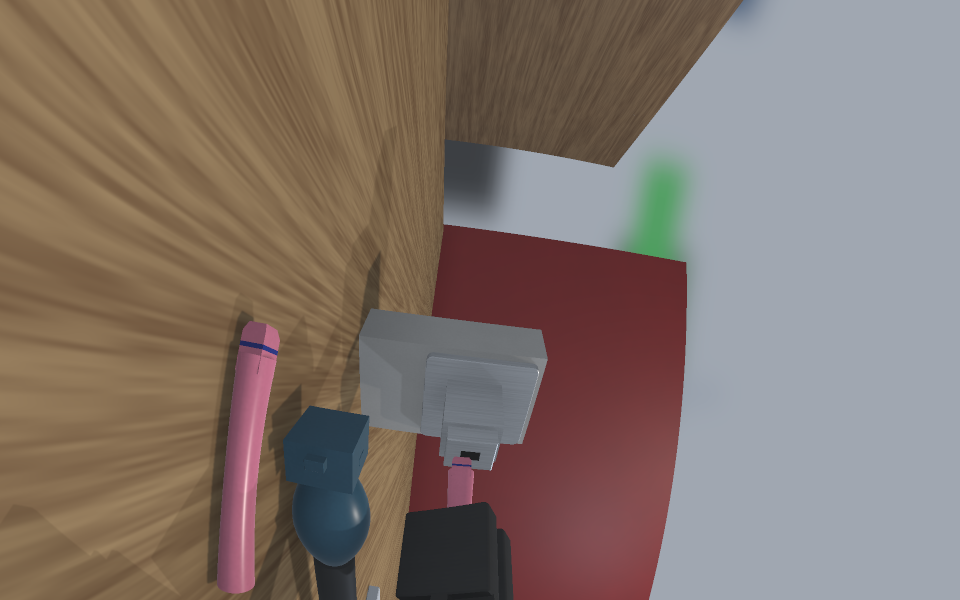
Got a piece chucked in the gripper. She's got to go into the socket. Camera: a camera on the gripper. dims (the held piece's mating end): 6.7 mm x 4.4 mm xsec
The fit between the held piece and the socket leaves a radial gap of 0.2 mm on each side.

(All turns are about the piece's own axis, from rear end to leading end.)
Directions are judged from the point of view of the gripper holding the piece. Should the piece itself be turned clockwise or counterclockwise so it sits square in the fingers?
Counterclockwise
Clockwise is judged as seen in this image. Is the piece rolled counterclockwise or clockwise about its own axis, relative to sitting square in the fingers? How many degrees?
23° clockwise
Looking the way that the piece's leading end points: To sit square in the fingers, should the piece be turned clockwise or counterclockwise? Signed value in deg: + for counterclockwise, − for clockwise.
23
